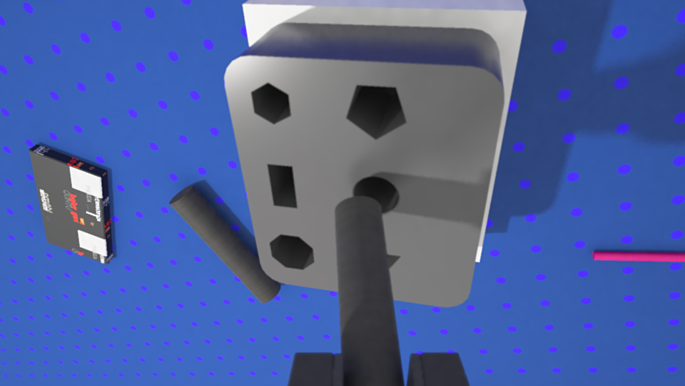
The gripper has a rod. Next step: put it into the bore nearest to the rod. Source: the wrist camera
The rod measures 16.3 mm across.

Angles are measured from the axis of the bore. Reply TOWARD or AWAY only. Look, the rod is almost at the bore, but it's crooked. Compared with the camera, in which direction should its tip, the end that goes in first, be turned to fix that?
AWAY
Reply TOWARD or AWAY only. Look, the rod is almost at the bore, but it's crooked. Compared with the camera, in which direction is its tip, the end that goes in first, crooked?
TOWARD
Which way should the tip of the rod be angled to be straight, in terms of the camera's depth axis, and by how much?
Away from the camera, 10°
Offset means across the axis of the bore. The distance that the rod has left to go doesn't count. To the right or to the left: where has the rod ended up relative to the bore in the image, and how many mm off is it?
To the left, 4 mm
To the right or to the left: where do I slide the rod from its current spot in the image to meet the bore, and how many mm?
To the right, 4 mm
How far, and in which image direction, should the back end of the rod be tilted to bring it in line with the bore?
18° to the left
